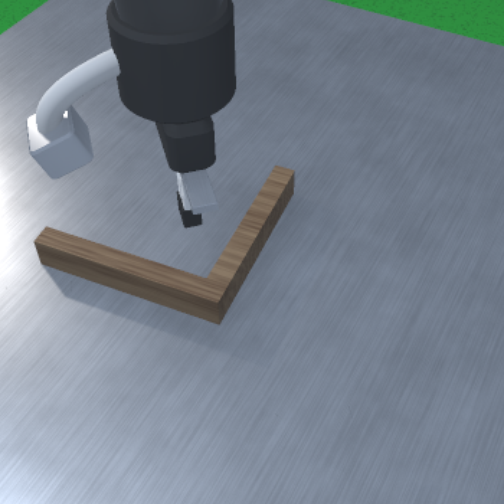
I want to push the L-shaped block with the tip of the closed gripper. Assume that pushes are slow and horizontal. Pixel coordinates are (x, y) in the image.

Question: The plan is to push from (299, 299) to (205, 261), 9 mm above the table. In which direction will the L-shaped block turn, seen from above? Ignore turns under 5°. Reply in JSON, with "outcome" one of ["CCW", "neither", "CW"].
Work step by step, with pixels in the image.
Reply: In the image, it goes mostly left.
The center of mass is at (189, 254).
The push's line passes through the center of mass.
Pushing left, through the center of mass, slides it with almost no turn.
Answer: {"outcome": "neither"}
